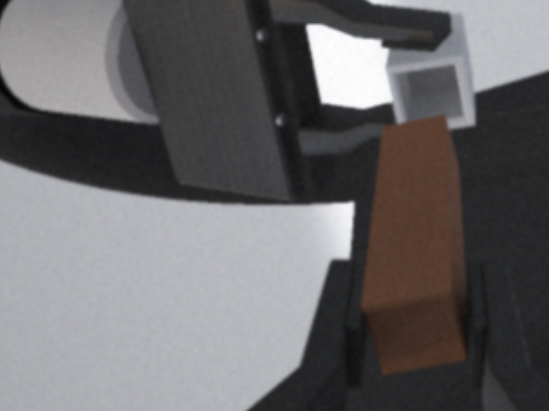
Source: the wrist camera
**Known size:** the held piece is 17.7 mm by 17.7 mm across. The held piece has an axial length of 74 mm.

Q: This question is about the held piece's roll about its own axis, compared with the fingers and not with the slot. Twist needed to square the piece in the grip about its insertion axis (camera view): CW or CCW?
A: CW
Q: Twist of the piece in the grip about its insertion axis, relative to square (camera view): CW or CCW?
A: CCW
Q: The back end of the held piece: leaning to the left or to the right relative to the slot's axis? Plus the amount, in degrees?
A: 1.8 deg right
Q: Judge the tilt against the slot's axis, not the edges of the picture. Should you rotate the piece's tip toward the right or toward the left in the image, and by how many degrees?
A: Toward the right, 1.8°
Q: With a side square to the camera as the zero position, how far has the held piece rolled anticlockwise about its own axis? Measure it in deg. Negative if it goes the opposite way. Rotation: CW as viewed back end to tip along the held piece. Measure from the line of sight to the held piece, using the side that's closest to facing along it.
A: +14.2
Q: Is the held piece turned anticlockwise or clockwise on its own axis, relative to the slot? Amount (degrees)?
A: 2.3 deg anticlockwise
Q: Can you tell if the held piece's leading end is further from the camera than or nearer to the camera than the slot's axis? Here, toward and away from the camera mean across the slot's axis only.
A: Nearer
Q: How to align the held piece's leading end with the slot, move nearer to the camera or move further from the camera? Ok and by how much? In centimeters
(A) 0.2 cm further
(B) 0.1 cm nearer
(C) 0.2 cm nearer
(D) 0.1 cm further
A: A
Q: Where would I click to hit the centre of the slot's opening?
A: (430, 96)
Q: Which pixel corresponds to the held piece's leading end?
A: (421, 146)
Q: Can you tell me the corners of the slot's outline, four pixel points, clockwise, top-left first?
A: (395, 74), (454, 65), (464, 118), (407, 126)
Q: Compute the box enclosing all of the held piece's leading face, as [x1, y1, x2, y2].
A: [385, 115, 455, 176]
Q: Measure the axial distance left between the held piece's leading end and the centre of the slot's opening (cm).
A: 3.6
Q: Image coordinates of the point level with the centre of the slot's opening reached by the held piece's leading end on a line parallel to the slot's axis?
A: (426, 91)
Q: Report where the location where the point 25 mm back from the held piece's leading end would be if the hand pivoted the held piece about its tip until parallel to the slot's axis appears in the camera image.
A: (417, 195)
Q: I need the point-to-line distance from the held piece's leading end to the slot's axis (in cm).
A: 0.3
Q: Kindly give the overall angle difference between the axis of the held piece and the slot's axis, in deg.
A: 1.8
